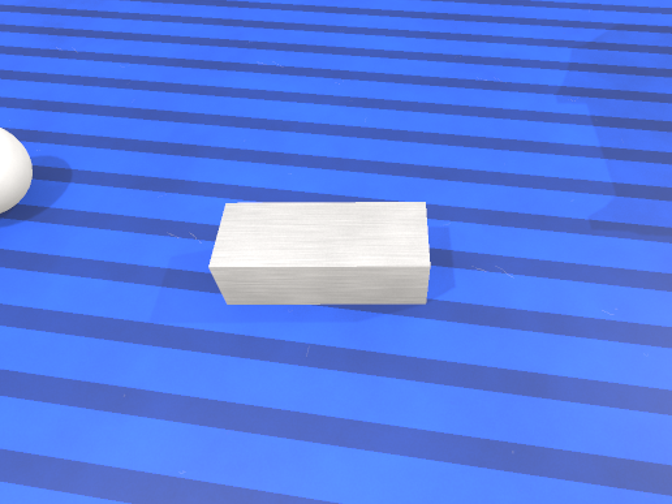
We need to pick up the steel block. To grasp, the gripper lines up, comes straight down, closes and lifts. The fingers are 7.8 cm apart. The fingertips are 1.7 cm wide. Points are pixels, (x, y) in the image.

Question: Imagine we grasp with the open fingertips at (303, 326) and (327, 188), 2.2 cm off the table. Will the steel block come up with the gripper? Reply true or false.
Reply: true
